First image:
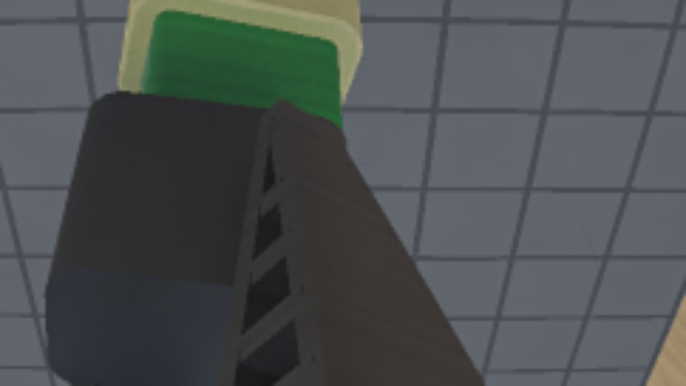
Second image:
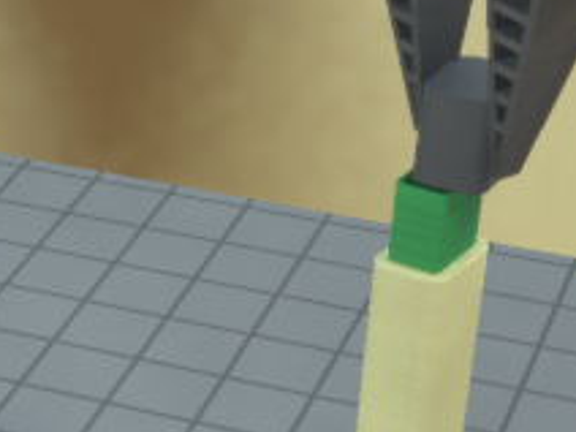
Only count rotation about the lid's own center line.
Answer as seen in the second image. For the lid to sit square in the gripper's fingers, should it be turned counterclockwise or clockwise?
clockwise
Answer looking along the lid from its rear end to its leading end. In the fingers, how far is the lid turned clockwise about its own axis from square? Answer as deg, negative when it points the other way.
-29
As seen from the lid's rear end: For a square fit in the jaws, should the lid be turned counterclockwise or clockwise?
clockwise
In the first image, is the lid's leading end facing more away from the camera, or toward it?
away
